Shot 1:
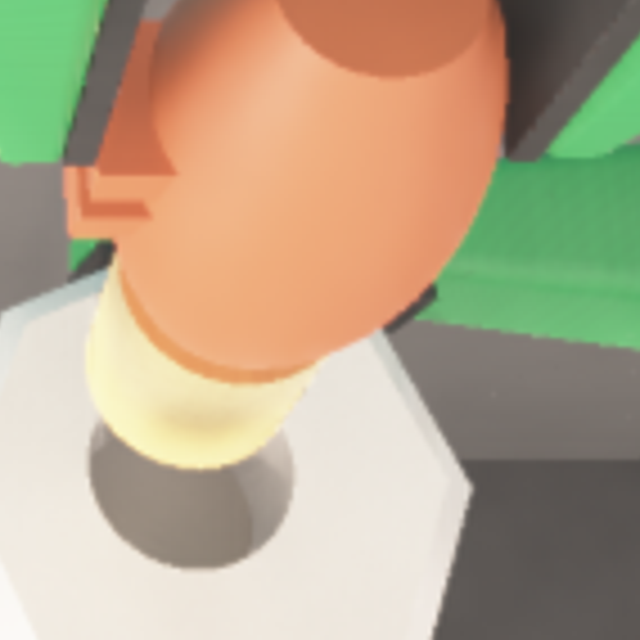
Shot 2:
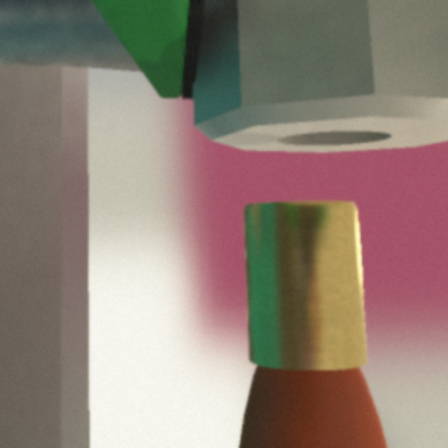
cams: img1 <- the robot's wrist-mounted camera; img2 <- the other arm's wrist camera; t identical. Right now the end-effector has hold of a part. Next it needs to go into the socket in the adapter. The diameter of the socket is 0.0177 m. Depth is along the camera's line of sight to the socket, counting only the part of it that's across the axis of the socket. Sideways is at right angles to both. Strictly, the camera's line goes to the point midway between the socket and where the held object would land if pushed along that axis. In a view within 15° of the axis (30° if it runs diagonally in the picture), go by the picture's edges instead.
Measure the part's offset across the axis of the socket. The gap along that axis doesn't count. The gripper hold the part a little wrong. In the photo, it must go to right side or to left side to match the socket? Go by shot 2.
Right side

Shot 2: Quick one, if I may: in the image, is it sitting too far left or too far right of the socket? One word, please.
left

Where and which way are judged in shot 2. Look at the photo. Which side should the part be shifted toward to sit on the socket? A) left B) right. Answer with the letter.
B
